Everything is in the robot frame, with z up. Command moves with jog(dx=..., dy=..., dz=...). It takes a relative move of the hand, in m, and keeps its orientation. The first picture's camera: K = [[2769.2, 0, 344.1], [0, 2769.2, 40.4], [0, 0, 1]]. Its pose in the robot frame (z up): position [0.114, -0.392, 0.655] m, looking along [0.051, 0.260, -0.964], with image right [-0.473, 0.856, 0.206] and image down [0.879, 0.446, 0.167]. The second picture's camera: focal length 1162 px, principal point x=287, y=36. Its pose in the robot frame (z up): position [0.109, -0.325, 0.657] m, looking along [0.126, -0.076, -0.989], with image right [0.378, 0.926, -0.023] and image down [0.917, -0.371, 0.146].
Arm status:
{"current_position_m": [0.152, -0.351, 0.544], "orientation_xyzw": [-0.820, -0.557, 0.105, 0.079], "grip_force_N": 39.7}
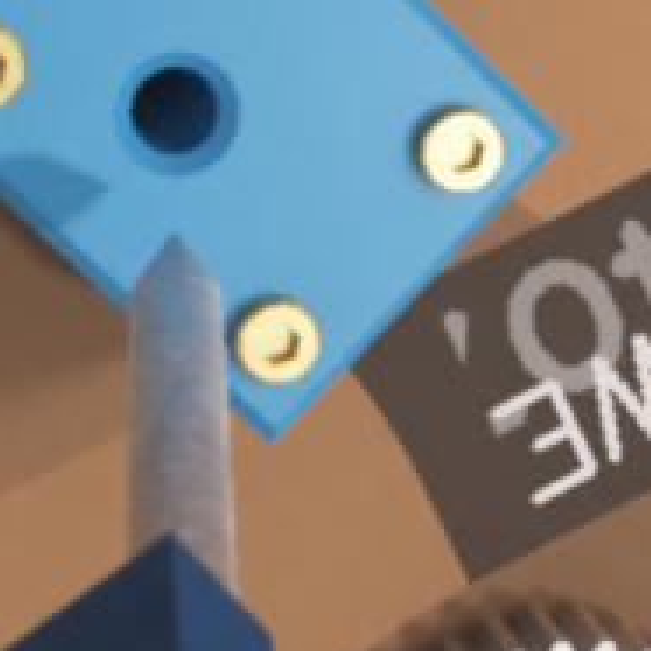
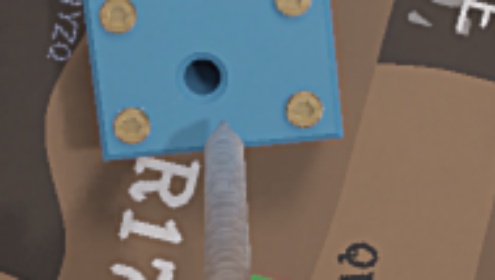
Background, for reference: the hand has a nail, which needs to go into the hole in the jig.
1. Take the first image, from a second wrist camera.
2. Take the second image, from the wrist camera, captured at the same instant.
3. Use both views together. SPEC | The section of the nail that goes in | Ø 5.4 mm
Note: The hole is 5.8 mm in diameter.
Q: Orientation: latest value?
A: [-0.820, -0.557, 0.105, 0.079]
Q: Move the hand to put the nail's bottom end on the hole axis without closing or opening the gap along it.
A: jog(dx=-0.006, dy=-0.002, dz=0.000)
